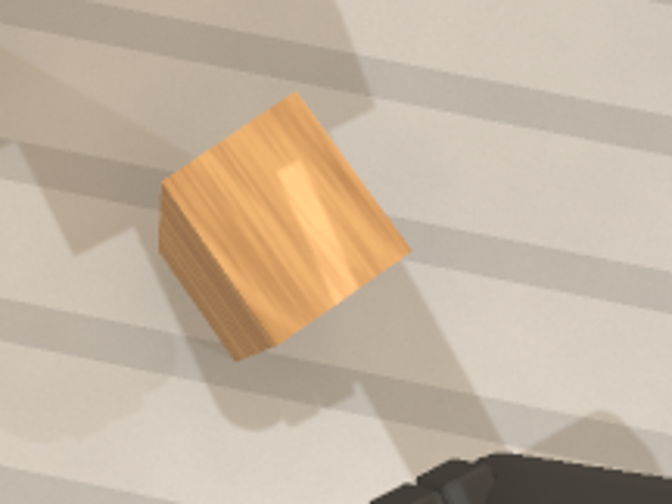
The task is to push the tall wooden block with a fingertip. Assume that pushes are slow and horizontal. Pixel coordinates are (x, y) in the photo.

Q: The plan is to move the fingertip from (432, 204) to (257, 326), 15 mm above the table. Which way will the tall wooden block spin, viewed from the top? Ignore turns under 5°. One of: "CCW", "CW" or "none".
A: CW
